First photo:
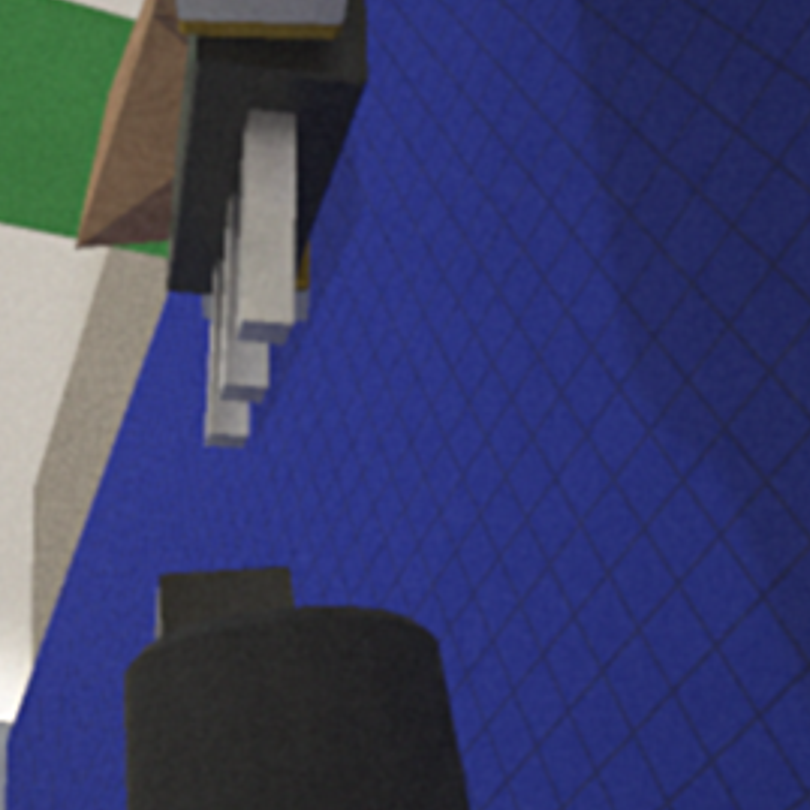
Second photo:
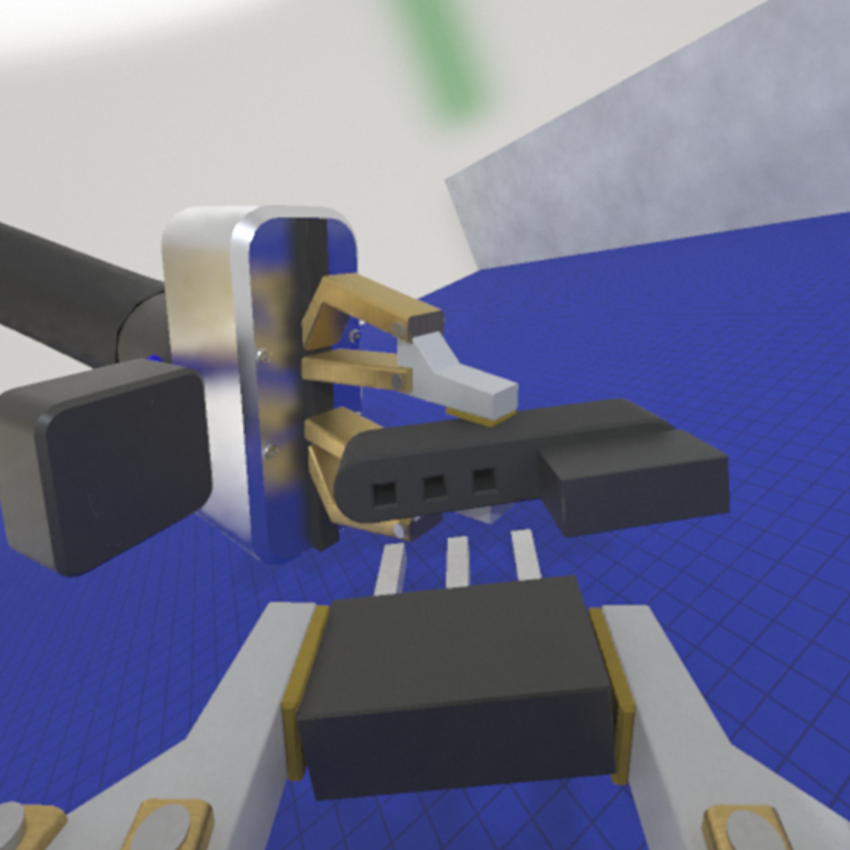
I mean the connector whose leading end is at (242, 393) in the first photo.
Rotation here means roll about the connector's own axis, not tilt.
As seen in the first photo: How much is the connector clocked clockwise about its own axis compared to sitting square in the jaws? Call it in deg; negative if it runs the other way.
7
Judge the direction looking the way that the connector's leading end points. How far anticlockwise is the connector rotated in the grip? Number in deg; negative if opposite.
7
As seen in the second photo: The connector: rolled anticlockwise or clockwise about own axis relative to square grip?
anticlockwise
